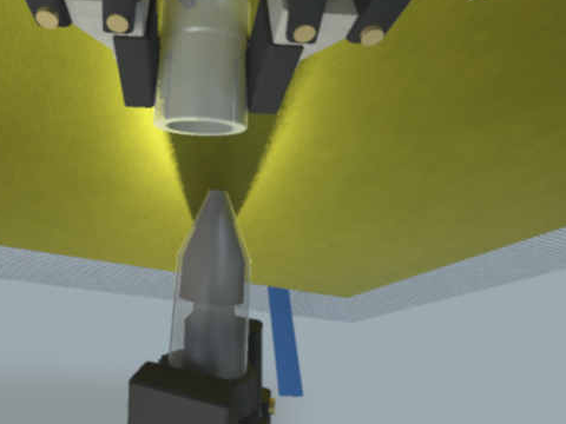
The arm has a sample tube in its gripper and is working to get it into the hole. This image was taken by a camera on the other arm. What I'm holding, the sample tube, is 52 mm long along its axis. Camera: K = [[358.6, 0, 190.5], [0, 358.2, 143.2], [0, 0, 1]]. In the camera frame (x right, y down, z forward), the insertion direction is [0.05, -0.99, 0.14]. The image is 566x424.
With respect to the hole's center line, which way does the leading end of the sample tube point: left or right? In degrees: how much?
2° right
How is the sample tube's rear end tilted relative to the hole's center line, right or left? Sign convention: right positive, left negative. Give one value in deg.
-2
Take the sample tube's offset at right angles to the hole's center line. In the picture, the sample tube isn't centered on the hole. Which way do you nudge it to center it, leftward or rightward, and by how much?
Leftward, 6.1 mm
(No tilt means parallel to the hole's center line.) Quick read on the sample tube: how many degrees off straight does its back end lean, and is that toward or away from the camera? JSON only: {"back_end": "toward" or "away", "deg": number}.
{"back_end": "toward", "deg": 6}
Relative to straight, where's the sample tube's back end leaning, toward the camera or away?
It's leaning toward the camera.
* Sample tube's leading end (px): (218, 191)
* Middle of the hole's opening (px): (199, 127)
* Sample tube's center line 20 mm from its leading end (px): (213, 264)
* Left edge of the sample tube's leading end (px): (209, 190)
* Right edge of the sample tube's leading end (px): (226, 191)
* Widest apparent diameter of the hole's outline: 69 px
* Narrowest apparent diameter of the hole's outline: 13 px
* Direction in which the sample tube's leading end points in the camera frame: [0.08, -0.97, 0.24]
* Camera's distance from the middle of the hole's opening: 10.7 cm
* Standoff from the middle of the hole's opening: 18.5 mm
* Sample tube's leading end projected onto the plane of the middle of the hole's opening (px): (220, 127)
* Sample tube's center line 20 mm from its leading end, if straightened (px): (215, 263)
